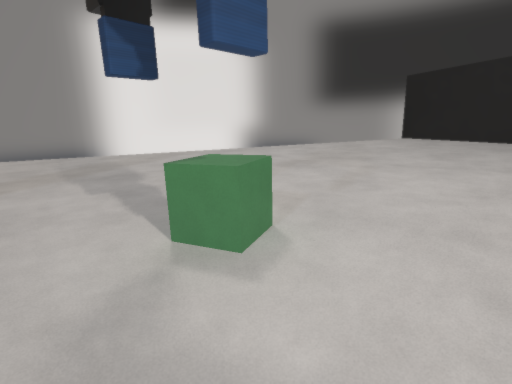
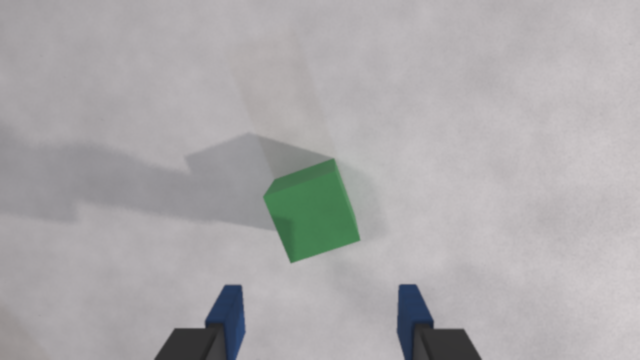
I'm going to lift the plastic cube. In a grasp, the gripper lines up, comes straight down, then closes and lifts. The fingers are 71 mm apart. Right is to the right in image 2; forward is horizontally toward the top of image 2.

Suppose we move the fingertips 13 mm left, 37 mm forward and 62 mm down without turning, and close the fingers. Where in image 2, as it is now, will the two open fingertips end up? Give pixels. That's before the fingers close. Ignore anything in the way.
(244, 196) and (359, 194)

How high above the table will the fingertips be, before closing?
25 mm

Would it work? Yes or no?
Yes

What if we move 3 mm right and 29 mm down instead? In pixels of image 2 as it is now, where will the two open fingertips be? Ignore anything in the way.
(261, 277) and (391, 277)

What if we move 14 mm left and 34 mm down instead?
(233, 273) and (359, 272)
